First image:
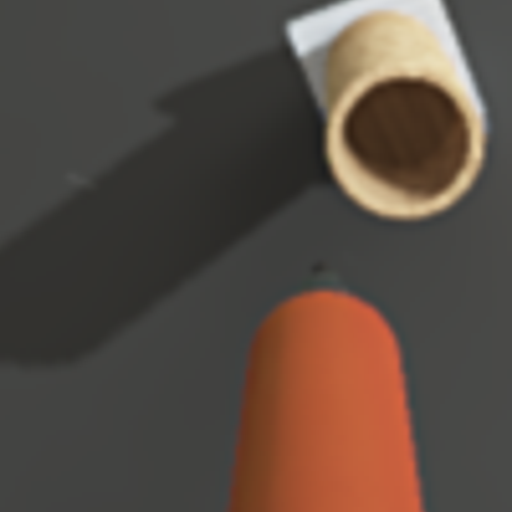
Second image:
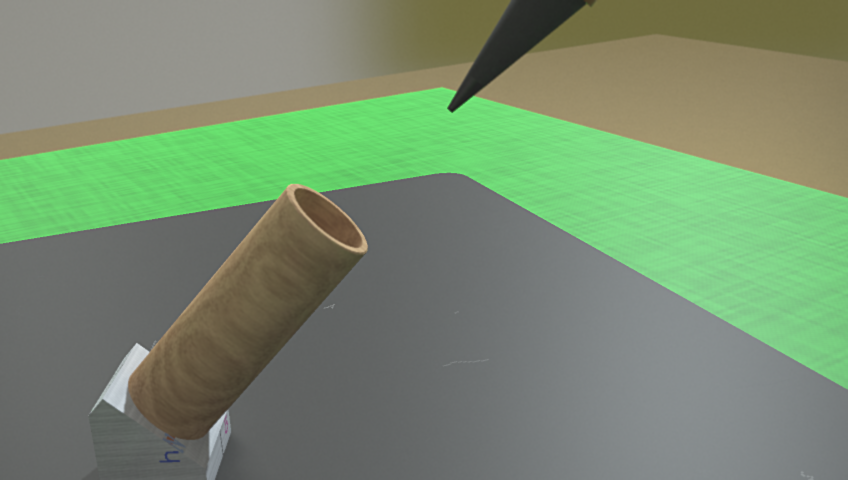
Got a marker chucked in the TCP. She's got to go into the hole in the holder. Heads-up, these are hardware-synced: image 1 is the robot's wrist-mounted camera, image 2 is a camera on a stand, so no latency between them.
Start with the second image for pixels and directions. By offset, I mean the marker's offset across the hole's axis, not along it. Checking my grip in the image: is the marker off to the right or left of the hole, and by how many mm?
Right, 5 mm
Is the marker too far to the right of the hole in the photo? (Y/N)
Y
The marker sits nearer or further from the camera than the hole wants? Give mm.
Nearer, 15 mm.
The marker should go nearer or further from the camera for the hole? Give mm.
Further, 15 mm.
